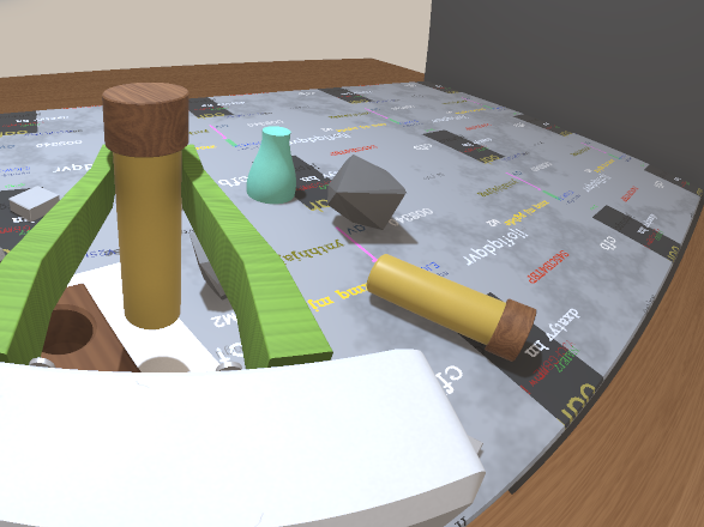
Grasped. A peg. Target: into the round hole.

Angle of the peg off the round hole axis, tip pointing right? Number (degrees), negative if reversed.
1

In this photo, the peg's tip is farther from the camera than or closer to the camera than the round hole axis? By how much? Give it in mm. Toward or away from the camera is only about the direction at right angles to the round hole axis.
farther, 5.4 mm

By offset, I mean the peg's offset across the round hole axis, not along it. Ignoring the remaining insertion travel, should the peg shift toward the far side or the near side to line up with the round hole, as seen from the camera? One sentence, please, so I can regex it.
It should shift toward the near side.

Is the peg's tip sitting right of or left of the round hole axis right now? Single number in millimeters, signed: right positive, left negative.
44.7

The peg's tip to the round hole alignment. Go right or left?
left
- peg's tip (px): [152, 313]
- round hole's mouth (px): [59, 328]
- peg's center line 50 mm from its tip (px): [149, 227]
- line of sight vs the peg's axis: 48 degrees
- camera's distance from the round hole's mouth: 21.9 cm

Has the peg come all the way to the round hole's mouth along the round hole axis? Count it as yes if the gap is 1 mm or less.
yes
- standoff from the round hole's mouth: 0.4 mm
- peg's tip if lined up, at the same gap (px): [59, 327]
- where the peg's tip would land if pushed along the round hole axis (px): [152, 314]
